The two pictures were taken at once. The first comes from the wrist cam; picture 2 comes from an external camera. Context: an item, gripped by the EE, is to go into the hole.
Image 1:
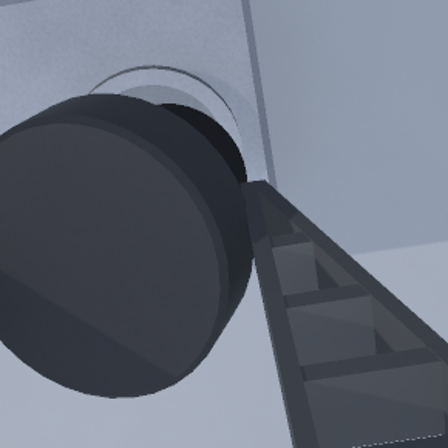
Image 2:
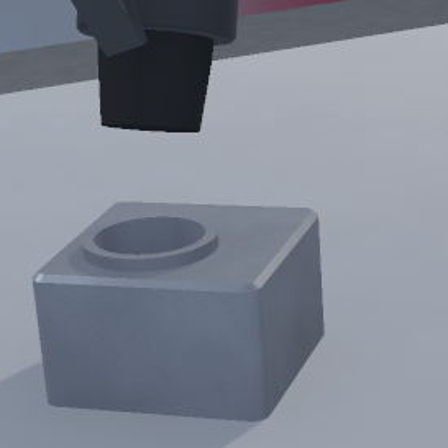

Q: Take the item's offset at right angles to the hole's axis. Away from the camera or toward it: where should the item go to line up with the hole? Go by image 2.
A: Away from it

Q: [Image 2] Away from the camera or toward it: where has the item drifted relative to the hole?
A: Toward it

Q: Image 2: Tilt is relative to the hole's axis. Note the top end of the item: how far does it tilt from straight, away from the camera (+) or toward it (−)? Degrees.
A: 18.8°

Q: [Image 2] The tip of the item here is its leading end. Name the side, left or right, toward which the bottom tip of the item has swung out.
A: left

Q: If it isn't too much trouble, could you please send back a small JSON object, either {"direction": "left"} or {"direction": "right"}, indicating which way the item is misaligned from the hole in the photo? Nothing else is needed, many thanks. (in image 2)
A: {"direction": "right"}

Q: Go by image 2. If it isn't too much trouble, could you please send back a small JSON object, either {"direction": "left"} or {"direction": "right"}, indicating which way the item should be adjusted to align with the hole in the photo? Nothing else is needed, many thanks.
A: {"direction": "left"}

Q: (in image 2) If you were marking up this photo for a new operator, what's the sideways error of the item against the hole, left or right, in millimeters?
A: Right, 3.1 mm
